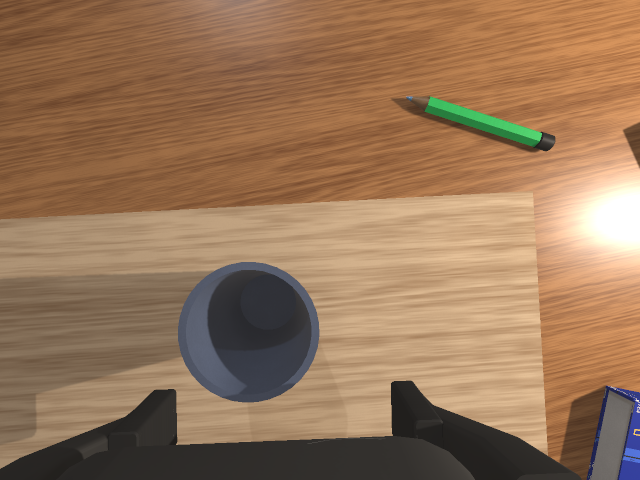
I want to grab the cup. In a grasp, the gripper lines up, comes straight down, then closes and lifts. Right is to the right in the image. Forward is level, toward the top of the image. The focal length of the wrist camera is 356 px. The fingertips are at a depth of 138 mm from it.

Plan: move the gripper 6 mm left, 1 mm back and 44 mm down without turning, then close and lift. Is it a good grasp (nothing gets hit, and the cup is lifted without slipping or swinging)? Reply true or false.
false
